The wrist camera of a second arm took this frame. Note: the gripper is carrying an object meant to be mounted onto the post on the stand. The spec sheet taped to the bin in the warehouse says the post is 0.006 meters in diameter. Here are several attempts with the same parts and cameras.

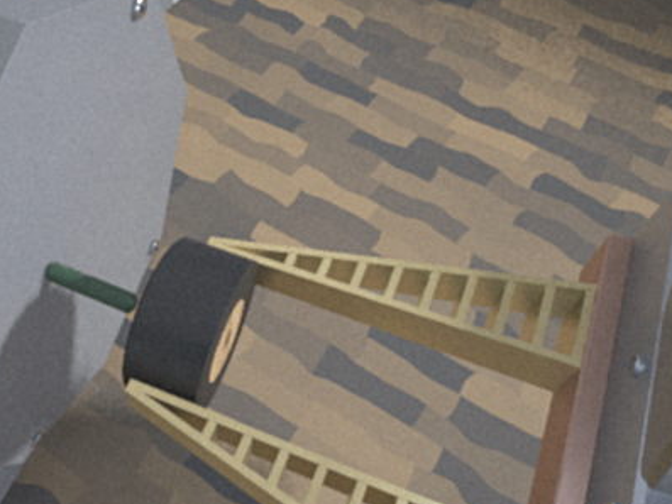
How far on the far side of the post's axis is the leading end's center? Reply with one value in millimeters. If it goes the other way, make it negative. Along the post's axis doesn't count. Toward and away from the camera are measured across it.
-1.2

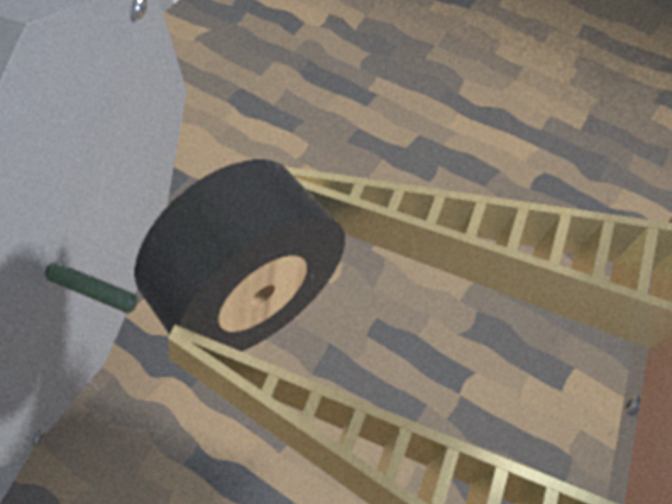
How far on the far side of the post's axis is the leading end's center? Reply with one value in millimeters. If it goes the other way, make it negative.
-18.8
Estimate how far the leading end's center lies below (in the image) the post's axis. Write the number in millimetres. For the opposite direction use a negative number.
-23.6
